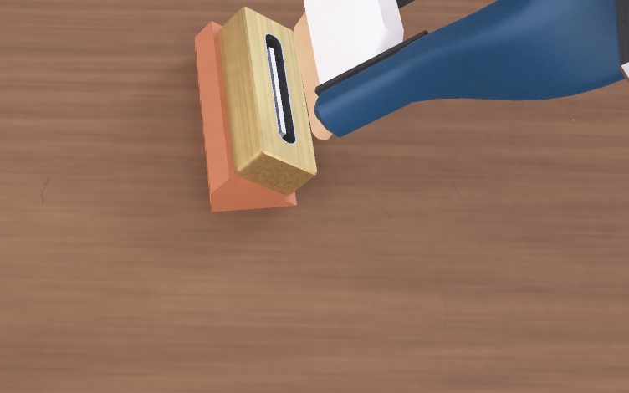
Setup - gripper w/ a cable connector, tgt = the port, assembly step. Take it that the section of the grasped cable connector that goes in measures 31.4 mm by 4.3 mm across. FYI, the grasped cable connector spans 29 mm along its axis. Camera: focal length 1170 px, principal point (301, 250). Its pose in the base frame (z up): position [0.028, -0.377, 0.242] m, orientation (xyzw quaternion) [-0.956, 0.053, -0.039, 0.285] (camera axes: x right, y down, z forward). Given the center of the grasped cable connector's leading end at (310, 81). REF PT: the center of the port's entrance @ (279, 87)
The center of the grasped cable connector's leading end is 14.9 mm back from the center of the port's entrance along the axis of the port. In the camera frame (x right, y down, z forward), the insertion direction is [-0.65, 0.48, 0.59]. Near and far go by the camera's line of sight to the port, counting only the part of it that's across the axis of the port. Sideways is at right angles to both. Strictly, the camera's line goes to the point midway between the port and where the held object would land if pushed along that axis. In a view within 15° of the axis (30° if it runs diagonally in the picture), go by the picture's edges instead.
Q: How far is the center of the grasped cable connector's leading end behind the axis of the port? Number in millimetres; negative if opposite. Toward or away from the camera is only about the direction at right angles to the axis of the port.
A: -13
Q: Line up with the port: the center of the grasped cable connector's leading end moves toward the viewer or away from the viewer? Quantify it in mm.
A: 13 mm away
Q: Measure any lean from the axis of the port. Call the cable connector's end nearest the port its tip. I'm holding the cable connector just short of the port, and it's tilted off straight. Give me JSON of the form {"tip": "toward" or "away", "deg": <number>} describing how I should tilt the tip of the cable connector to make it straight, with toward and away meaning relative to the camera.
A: {"tip": "toward", "deg": 8}
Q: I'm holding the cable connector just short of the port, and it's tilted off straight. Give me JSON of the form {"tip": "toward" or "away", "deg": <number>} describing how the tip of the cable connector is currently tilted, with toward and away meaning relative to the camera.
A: {"tip": "away", "deg": 8}
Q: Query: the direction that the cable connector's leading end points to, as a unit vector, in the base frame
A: [-0.44, -0.01, -0.90]
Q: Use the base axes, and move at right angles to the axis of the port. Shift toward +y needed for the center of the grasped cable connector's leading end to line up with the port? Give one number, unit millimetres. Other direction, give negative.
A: +12
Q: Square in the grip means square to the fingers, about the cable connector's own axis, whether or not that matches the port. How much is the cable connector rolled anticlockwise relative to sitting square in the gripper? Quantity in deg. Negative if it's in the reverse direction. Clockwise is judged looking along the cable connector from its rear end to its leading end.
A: +21
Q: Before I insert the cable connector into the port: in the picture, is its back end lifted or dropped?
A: Lifted
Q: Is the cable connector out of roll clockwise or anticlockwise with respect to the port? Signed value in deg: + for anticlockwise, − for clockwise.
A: +1
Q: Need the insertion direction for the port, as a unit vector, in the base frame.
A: [-0.62, 0.00, -0.79]
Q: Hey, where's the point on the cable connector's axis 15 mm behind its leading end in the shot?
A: (346, 34)
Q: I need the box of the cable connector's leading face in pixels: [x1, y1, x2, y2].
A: [291, 25, 330, 141]
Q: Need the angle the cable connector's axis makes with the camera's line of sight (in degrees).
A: 52
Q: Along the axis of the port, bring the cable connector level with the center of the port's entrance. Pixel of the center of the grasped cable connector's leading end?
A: (265, 120)
